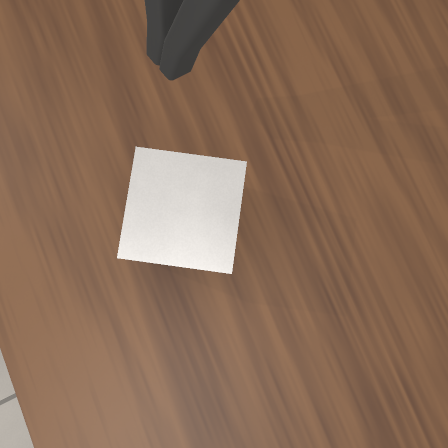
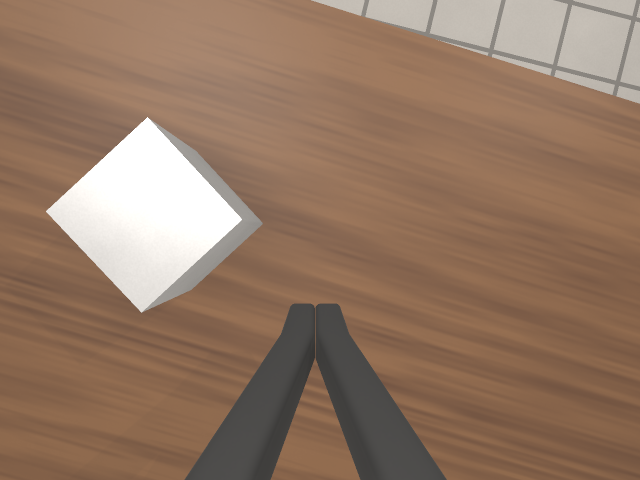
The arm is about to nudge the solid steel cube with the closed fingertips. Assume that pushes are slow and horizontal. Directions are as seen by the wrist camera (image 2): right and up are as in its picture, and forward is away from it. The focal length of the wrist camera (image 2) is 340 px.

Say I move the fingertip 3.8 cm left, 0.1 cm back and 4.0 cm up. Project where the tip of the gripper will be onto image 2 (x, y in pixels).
(211, 211)

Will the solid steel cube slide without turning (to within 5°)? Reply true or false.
false
